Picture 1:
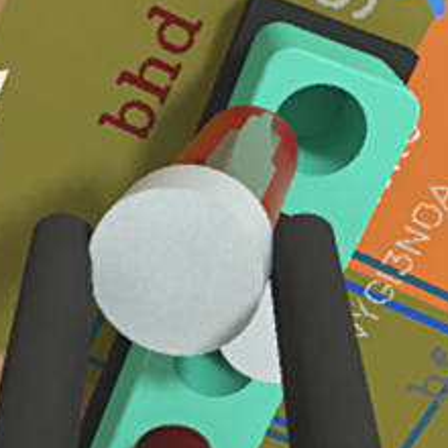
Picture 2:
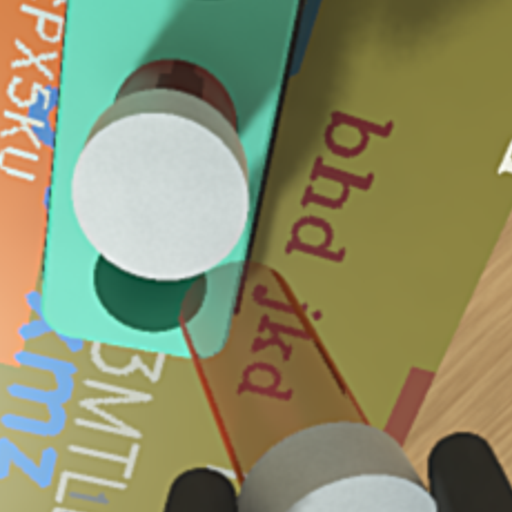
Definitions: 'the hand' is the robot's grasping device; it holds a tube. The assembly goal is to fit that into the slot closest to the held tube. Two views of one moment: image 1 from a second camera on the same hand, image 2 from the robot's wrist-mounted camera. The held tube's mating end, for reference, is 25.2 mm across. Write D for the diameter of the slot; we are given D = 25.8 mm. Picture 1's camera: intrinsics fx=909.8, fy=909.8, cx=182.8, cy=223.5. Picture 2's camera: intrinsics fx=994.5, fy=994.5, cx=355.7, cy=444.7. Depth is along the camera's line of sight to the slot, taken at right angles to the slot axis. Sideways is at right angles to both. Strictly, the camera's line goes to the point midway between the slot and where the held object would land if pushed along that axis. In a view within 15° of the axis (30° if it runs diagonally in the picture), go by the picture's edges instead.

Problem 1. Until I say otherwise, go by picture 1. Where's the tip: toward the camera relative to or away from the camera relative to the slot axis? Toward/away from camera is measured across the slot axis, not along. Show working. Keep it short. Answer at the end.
Picture 1: tip at [248, 154], slot at [318, 130]
Picture 2: tip at [237, 312], slot at [150, 283]
Let g be the gap along the axis, d the offset away from picture 1's camera, and s the offset to the right in picture 1
s ≈ -18.9 mm
In picture 1 it looks -2.3 mm out along the axis: 0.32 g + 0.94 d + 0.11 s = -2.3
In picture 2 it looks 2.5 mm out along the axis: 0.45 g - 0.67 d + 0.59 s = 2.5
Solving: g = 19.9 mm, d = -7.0 mm
So: toward
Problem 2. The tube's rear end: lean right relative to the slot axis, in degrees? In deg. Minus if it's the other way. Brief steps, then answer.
Tip at [248, 154]
50 mm back along its center line: [207, 219]
If it were straight, that would be at [264, 235]
The difference has a component of 48.5 px left
At about 5.1 px/mm, that's 48.5 / 5.1 = 9.5 mm
Its rear end leans asin(9.5 / 50) = 11° that way, so its tip points right
So: -11
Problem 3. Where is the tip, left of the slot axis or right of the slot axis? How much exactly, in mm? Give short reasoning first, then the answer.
Tip at [248, 154], slot at [318, 130]
Gap along the axis ≈ 20.0 mm
Pushed straight in, it lands at [243, 130]
Its miss has a component of 71.7 px left
Scale that way ≈ 3.79 px/mm
Offset = 71.7 / 3.79 = 18.9 mm
So: left, 18.9 mm
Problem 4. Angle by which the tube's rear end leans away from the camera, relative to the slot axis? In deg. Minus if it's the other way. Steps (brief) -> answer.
Tip at [248, 154]
50 mm back along its center line: [207, 219]
If it were straight, that would be at [264, 235]
The difference has a component of 30.7 px toward the camera
At about 4.71 px/mm, that's 30.7 / 4.71 = 6.5 mm
Its rear end leans asin(6.5 / 50) = 7° that way, so its tip points away from the camera
So: -7
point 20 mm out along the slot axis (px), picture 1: [330, 154]
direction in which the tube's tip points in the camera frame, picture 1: [0.22, -0.33, 0.92]
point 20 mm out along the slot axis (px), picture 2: [143, 324]
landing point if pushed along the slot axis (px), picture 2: [237, 272]
